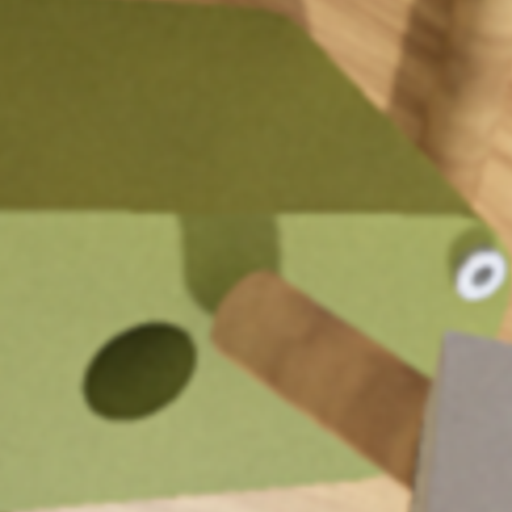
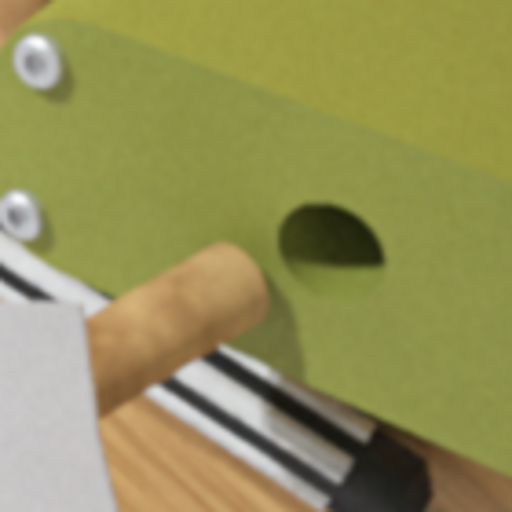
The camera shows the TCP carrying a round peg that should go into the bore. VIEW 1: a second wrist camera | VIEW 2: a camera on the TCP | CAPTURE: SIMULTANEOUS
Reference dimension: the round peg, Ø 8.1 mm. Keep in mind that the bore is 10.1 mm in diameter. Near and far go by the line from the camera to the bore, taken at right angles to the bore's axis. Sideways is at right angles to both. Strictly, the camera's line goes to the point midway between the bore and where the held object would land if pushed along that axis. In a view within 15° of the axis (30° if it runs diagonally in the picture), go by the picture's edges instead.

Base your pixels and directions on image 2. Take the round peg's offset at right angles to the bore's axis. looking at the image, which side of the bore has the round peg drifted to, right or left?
left

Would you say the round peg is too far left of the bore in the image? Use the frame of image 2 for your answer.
Yes

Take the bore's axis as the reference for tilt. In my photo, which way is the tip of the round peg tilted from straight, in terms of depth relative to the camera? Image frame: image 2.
Toward the camera

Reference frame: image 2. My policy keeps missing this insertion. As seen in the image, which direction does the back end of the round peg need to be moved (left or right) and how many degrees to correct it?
Right, 16 degrees

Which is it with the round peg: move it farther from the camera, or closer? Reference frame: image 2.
Move it closer to the camera, 8.6 mm.
